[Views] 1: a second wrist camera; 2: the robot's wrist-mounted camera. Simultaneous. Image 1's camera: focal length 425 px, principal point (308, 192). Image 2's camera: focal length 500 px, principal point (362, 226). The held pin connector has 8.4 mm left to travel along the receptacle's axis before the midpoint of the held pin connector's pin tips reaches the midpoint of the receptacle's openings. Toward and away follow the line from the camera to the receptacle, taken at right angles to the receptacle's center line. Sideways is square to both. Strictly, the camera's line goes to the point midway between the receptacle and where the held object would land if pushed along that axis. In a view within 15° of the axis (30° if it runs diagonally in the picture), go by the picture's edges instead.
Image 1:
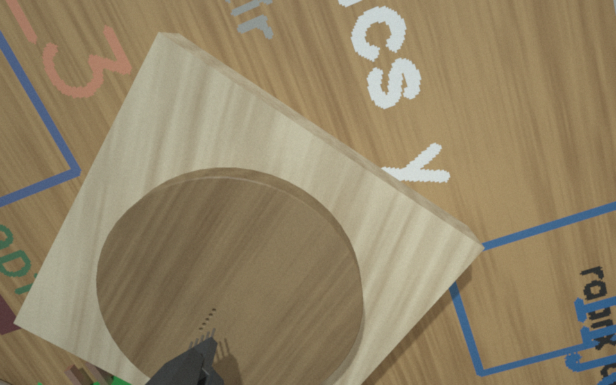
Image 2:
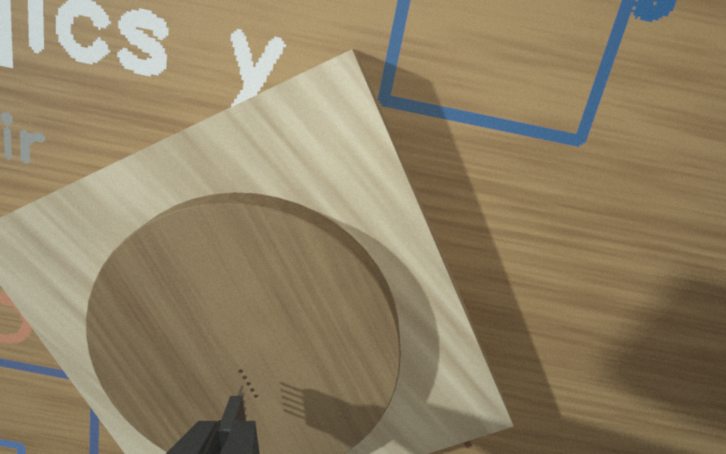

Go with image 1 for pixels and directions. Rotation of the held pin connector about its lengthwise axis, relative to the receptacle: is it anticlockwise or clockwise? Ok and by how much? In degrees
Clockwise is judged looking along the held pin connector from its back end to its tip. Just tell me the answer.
22° clockwise
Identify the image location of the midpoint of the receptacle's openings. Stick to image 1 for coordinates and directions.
(207, 320)
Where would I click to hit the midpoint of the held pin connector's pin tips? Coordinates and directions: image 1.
(203, 335)
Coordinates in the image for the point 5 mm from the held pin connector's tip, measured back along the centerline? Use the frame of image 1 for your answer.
(199, 345)
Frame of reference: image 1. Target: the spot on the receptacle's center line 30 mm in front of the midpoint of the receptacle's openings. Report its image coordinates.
(181, 380)
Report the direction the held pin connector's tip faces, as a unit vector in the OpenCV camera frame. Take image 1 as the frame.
[-0.01, -0.36, 0.93]
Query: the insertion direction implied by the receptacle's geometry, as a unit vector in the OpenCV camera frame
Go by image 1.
[0.04, -0.33, 0.94]
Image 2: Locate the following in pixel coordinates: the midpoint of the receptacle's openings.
(248, 384)
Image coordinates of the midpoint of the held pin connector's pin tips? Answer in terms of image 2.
(243, 401)
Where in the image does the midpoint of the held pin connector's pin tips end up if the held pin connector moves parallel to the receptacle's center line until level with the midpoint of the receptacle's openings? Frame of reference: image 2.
(250, 383)
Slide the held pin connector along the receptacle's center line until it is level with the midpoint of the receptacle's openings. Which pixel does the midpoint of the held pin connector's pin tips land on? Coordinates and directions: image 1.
(209, 321)
